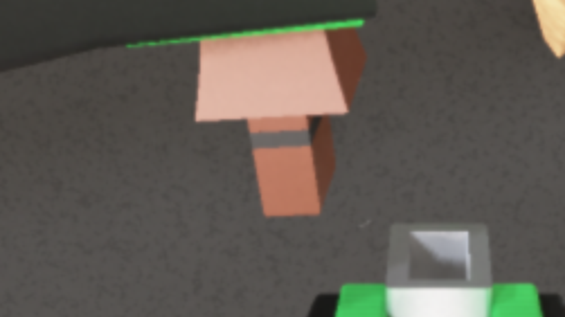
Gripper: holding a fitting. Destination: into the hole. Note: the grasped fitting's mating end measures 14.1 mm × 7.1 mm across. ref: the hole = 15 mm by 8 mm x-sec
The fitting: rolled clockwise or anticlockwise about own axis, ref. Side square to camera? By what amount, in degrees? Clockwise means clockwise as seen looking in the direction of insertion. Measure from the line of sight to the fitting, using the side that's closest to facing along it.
13.1° clockwise

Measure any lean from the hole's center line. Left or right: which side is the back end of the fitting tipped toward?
Left

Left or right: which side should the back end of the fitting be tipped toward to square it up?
Right

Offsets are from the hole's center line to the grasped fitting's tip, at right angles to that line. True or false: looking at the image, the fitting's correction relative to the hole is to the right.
True

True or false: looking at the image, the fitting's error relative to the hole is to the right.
False

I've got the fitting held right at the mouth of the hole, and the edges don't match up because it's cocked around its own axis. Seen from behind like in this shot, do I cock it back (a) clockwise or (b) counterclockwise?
b

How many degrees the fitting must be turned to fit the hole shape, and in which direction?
3.8° counterclockwise

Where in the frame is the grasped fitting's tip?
[302, 192]

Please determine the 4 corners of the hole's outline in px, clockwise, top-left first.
[410, 231], [467, 231], [470, 279], [407, 279]

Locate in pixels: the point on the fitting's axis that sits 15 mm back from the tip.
[284, 82]

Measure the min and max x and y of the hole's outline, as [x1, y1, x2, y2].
[407, 231, 470, 279]

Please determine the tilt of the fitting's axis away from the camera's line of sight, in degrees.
65.6

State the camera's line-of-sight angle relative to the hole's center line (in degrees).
64.6

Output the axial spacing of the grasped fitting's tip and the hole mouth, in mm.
9.4

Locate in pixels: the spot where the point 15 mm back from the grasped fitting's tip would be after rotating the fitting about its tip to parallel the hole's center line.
[295, 80]

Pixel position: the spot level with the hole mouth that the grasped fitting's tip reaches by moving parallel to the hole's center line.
[305, 257]
